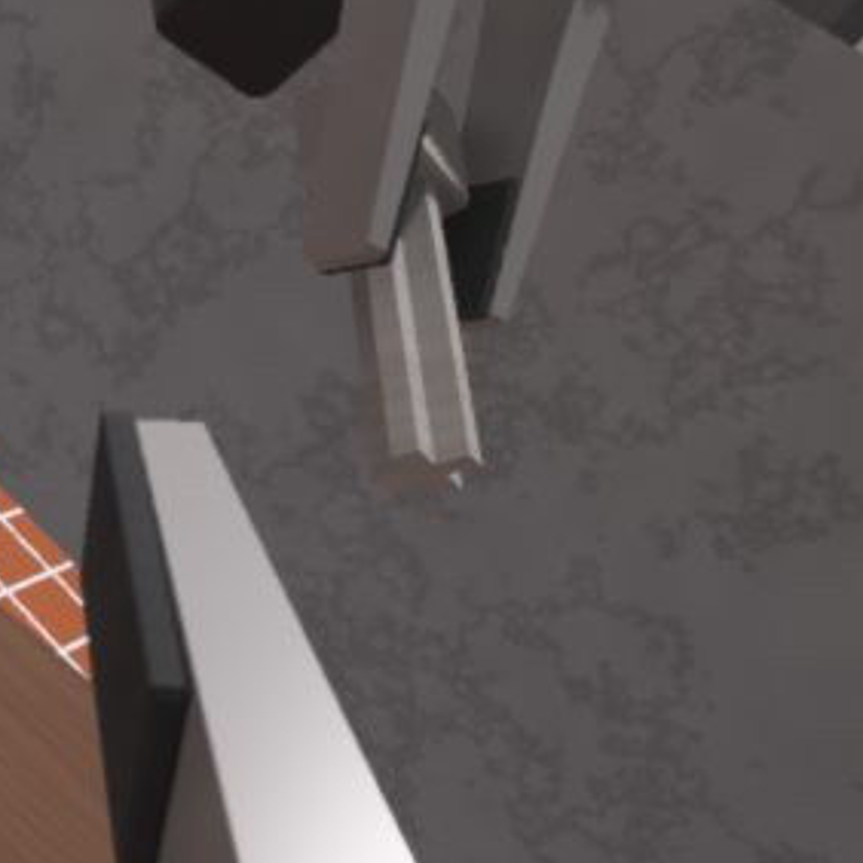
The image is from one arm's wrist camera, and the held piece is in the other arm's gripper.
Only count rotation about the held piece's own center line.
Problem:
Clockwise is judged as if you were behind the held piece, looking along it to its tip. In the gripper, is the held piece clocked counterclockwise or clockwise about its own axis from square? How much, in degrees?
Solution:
13.9° counterclockwise
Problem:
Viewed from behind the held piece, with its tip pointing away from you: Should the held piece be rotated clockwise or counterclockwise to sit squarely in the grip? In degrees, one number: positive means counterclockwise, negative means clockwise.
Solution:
-13.9
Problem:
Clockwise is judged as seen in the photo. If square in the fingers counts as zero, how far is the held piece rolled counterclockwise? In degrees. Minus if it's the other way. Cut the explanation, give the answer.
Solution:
-13.9
